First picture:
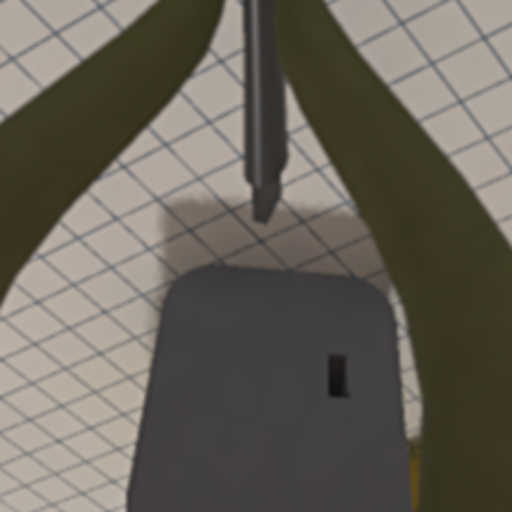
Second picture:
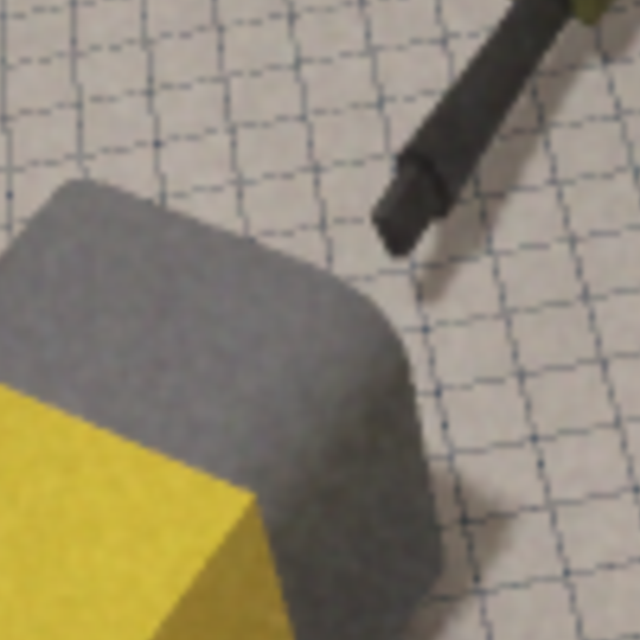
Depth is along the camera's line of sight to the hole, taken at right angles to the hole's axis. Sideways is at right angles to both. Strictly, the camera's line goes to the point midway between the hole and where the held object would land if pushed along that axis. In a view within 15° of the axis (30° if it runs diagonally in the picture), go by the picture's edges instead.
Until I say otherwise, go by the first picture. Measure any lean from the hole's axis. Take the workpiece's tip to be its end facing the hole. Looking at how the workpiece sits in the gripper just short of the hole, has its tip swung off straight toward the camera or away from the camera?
Its tip has swung 3° toward the camera.
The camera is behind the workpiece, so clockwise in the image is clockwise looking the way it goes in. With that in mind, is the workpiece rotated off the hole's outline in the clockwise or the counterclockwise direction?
It's rotated off in the clockwise direction.
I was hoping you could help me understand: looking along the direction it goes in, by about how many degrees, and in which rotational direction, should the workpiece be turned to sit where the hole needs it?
18° counterclockwise
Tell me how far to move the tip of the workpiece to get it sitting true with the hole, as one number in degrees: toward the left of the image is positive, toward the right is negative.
6°
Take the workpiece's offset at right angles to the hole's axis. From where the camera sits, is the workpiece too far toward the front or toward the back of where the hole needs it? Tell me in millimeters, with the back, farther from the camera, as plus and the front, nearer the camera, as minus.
+3.7 mm
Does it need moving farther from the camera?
No.
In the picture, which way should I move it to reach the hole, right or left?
right
